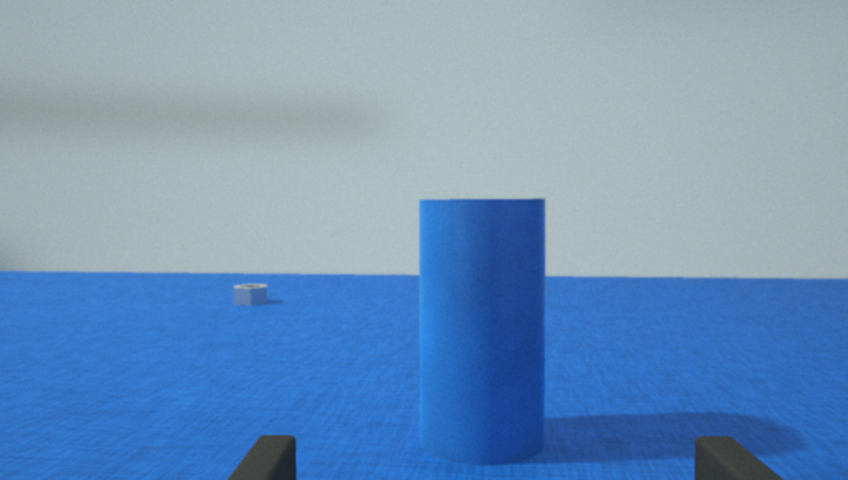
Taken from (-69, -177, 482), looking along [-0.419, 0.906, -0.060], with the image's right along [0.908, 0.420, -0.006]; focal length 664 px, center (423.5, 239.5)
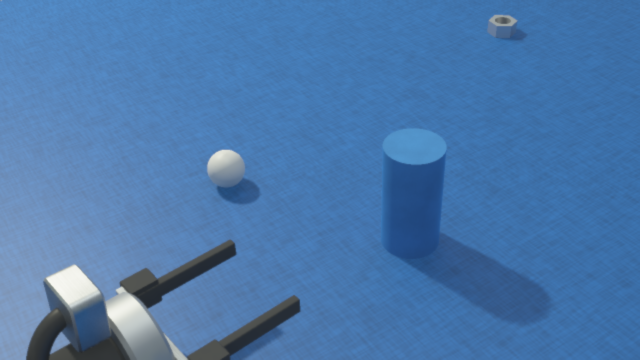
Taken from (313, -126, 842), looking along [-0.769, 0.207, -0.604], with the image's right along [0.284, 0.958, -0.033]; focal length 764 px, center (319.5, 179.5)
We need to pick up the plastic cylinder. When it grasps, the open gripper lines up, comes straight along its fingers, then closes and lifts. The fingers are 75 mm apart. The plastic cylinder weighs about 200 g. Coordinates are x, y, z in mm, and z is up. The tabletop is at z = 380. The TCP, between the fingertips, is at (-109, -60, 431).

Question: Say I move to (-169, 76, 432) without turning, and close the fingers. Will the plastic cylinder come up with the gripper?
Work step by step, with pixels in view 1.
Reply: Open fingertips: (371, 321) and (554, 320)
Their height above the table: 52 mm
Way in: clear.
The fingers overlap it by 21 mm from their tips.
Width at the pads: 49 mm
Once gripped, the pads press on it about 15° from head-on.
Weight: about 200 g
Center of mass: (481, 321)
The pads can hold that.
Answer: Yes

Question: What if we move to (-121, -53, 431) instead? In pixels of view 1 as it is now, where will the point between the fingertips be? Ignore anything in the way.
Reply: (449, 447)

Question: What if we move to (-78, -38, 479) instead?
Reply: (680, 217)

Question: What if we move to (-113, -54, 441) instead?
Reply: (483, 409)

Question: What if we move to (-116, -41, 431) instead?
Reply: (490, 432)

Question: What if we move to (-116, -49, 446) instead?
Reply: (480, 372)

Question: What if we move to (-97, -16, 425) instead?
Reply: (600, 437)
